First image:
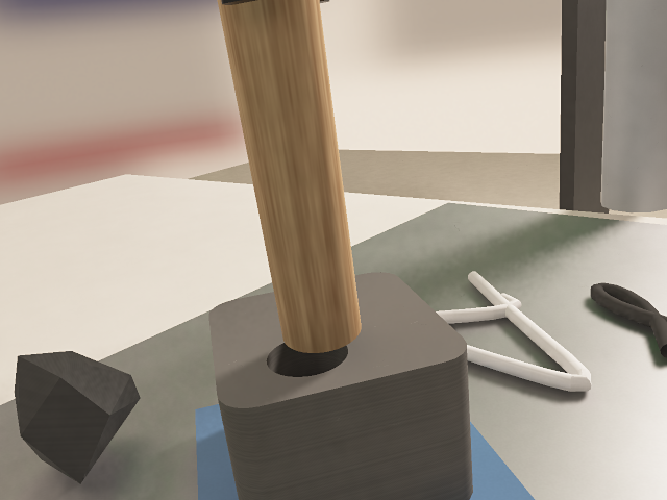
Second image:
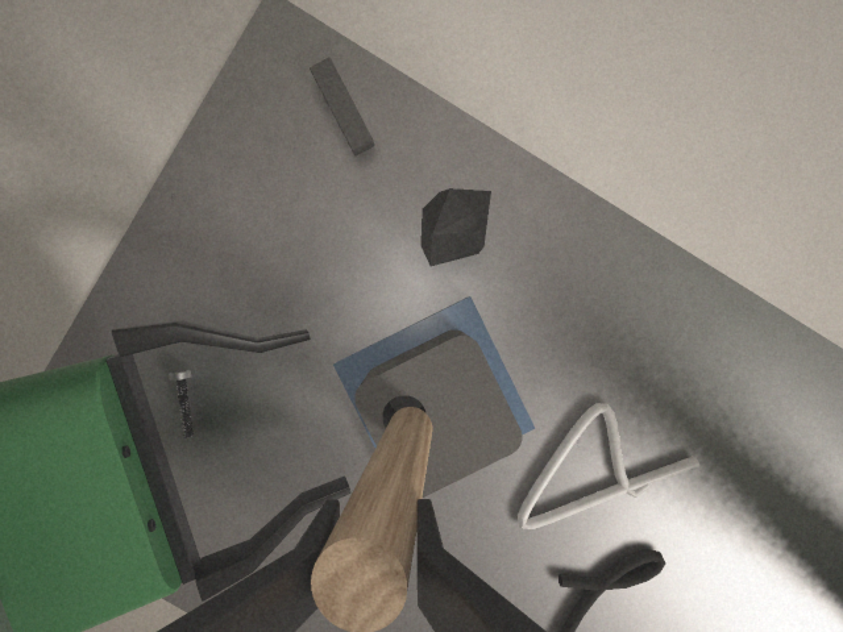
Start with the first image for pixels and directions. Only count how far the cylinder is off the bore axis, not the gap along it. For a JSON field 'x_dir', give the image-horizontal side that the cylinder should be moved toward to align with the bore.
left
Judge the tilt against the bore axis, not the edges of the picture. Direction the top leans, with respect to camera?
Toward the camera.
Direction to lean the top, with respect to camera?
Away from the camera.
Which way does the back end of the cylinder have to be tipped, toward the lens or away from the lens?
Away from the lens
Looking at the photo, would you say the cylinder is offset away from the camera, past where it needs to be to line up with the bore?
Yes
